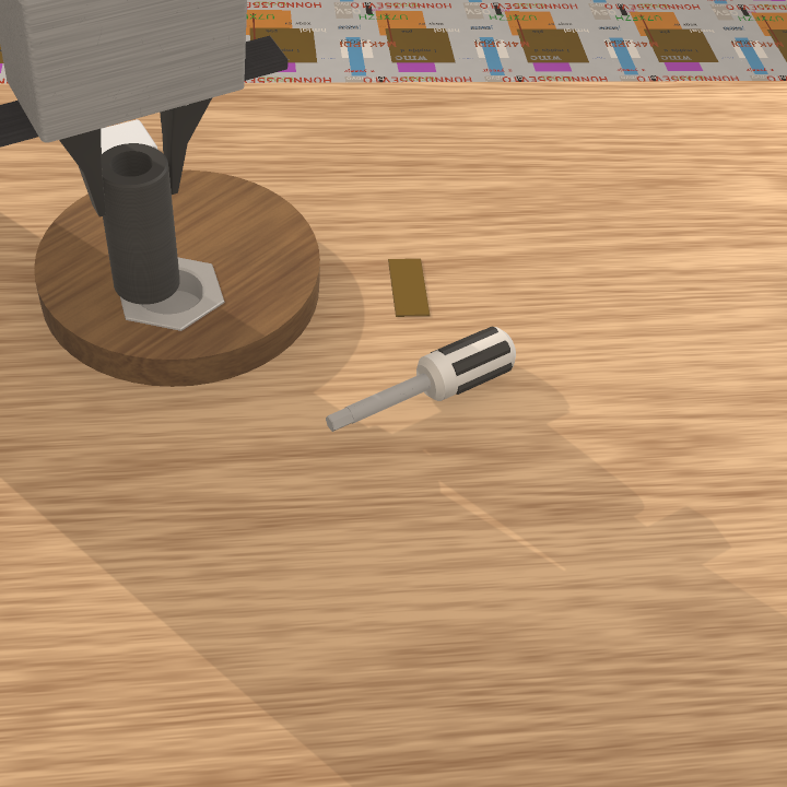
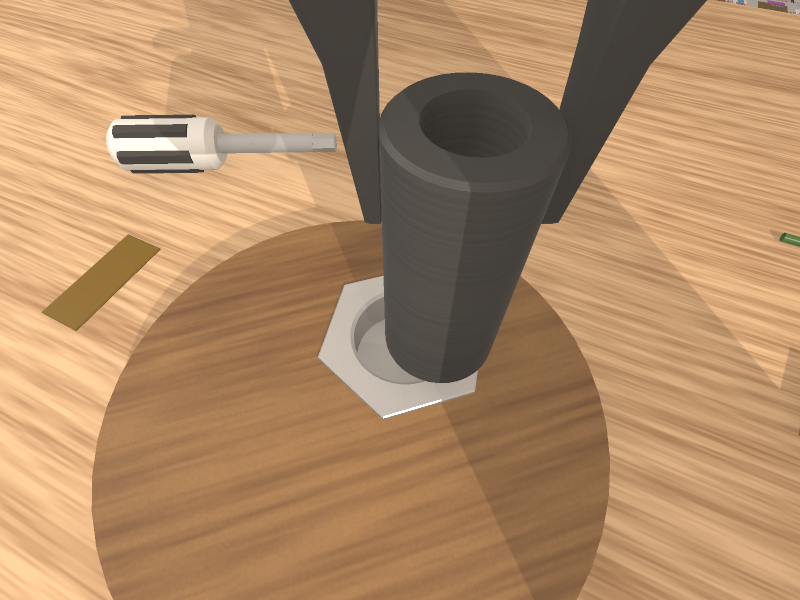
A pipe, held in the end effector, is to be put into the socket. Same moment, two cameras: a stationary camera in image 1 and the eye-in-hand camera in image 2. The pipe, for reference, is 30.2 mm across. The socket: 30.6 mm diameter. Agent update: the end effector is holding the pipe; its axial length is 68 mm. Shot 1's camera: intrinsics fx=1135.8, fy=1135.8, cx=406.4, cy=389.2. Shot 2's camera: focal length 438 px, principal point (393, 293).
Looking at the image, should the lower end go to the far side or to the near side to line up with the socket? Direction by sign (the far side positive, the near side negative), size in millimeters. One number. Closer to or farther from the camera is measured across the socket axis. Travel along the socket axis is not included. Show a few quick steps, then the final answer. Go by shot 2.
Shot 2: lower end at (438, 333), socket at (404, 333)
Shot 1: lower end at (146, 281), socket at (169, 289)
Let g be the gap along the axis, d the offset away from shot 2's camera, and s the offset to the right in shot 2
s ≈ 9.7 mm
In shot 2 it looks 0.5 mm out along the axis: 0.49 g + 0.87 d - 0.07 s = 0.5
In shot 1 it looks 4.6 mm out along the axis: 0.73 g - 0.67 d - 0.15 s = 4.6
Solving: g = 6.3 mm, d = -2.2 mm
Final answer: 2.2
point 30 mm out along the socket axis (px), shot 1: (164, 241)
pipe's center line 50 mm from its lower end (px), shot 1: (135, 196)
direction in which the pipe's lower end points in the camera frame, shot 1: [-0.07, 0.66, 0.75]
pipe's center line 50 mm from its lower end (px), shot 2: (460, 203)
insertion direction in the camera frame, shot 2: [0.00, 0.57, 0.82]
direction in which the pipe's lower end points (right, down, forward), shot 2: [0.00, 0.57, 0.82]
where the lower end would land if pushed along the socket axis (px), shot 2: (436, 343)
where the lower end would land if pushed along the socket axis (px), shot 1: (148, 291)
